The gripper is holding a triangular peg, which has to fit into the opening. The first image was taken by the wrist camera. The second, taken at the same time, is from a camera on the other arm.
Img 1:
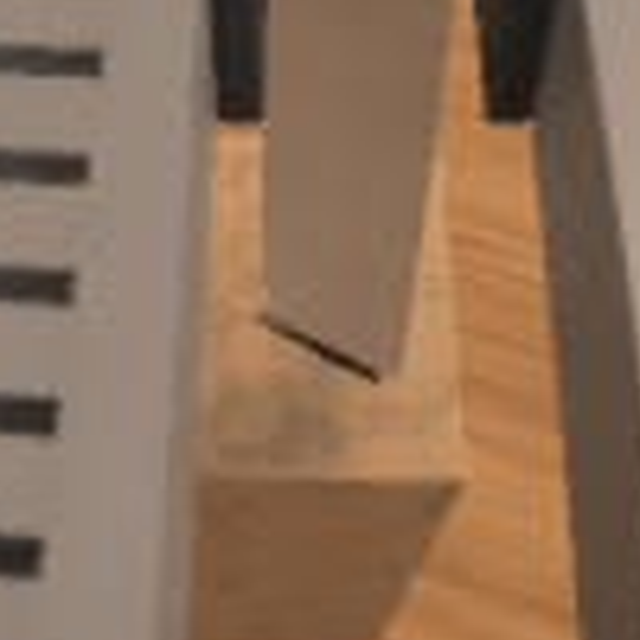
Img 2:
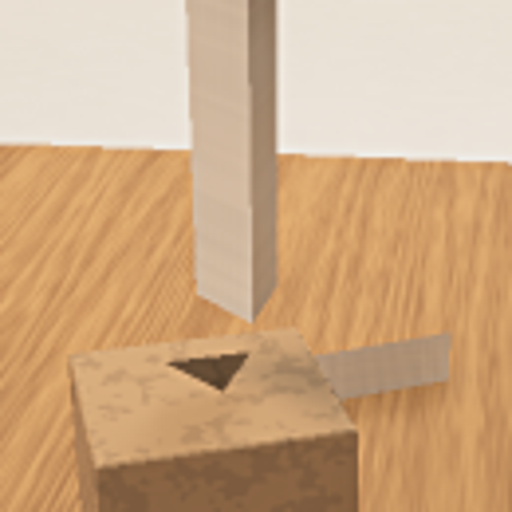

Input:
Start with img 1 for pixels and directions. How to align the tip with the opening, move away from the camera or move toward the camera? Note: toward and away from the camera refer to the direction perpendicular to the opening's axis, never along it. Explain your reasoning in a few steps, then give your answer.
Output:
Img 1: tip at (353, 315), opening at (335, 320)
Img 2: tip at (242, 300), opening at (213, 368)
Let g be the gap along the axis, d the offset away from img 1's camera, and s the offset to the right in img 1
s ≈ 1.4 mm
In img 1 it looks 0.7 mm out along the axis: 0.46 g + 0.89 d - 0.01 s = 0.7
In img 2 it looks 9.8 mm out along the axis: 0.89 g + 0.02 d + 0.46 s = 9.8
Solving: g = 10.4 mm, d = -4.6 mm
Answer: away

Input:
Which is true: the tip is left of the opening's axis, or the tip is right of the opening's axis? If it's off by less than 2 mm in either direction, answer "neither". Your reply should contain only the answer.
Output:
neither

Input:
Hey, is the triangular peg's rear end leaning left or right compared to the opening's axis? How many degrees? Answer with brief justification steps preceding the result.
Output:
Tip at (353, 315)
30 mm back along its center line: (370, 106)
If it were straight, that would be at (405, 111)
The difference has a component of 34.7 px left
At about 15.12 px/mm, that's 34.7 / 15.12 = 2.3 mm
Its rear end leans asin(2.3 / 30) = 4° that way, so its tip points right
Answer: left, 4°

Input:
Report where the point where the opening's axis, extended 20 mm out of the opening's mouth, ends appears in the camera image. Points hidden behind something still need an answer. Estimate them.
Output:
(362, 207)

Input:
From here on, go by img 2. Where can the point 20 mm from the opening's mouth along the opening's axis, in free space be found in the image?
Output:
(208, 244)

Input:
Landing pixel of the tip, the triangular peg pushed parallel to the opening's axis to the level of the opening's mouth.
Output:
(244, 363)

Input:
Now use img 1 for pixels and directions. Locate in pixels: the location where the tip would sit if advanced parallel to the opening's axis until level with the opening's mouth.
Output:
(339, 367)
